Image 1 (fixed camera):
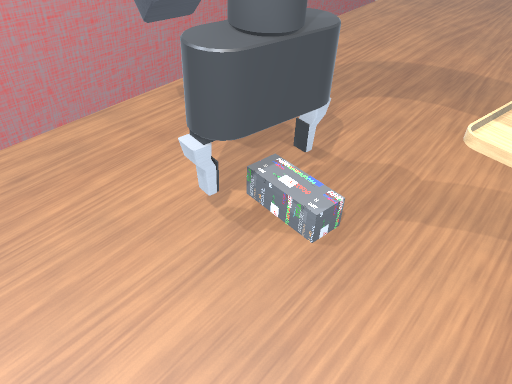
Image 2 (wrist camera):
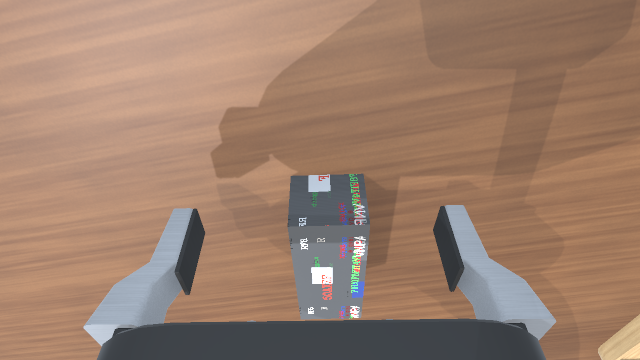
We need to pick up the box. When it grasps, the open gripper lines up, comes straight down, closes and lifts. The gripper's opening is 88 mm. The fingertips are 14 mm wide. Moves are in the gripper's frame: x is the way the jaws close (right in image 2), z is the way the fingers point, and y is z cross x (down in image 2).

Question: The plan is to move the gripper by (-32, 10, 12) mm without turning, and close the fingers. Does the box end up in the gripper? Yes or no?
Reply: No

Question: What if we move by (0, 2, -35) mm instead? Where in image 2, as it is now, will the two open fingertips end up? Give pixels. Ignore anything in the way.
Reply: (179, 312) and (460, 309)
